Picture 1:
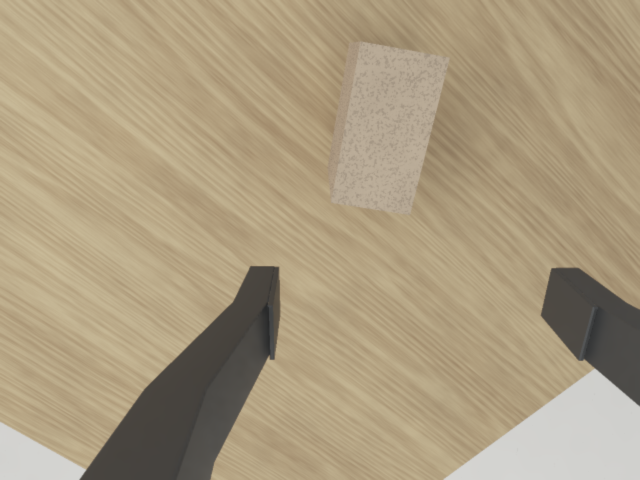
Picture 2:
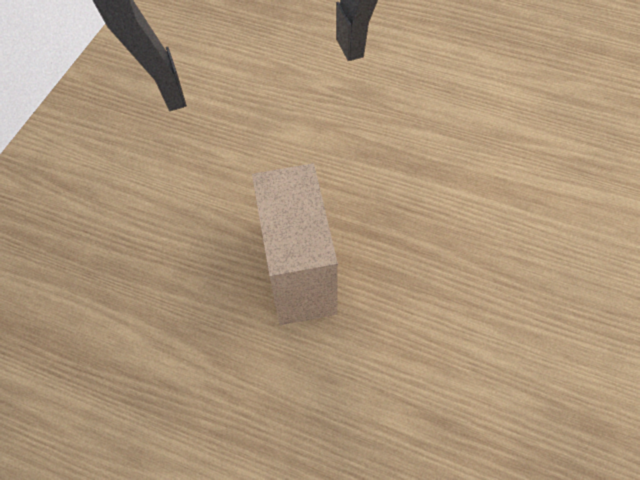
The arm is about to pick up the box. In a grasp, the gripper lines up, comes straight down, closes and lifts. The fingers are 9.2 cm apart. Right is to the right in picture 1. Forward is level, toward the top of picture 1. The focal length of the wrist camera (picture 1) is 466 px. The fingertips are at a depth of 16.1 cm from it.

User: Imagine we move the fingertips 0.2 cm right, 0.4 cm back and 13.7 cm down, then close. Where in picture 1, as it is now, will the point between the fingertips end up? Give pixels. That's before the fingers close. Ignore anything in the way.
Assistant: (372, 190)

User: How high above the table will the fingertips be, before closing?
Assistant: 3.2 cm

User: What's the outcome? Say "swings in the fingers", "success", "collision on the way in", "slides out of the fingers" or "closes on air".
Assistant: success

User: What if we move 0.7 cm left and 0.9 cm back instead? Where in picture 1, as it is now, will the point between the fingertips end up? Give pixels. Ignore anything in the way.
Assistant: (390, 313)

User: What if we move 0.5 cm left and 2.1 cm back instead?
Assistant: (394, 342)

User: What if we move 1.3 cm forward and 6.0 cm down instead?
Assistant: (389, 201)

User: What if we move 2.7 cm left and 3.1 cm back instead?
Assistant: (334, 364)

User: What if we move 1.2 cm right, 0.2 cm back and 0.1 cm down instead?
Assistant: (445, 293)

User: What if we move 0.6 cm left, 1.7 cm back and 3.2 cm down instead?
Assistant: (380, 289)

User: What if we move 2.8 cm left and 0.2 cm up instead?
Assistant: (332, 294)

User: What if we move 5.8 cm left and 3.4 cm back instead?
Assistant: (252, 371)
